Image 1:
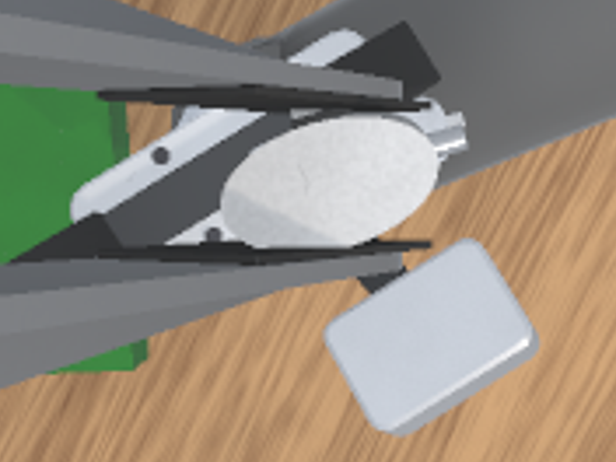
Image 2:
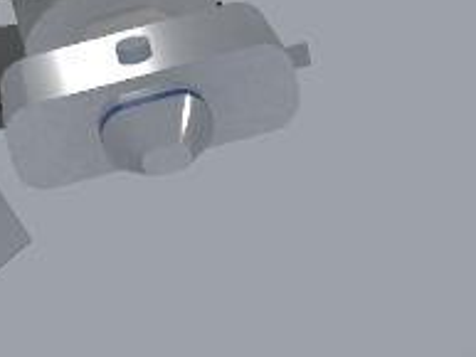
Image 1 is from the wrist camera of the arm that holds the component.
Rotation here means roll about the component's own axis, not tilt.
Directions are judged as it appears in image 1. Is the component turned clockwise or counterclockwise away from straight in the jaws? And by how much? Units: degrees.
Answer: 16° counterclockwise
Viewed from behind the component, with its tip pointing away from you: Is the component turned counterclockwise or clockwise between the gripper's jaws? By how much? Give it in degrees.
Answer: 16° counterclockwise
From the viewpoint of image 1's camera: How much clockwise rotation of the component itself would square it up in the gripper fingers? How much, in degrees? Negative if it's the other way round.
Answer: 16
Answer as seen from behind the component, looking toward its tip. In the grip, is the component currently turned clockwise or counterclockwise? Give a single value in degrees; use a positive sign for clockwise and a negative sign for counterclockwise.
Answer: -16
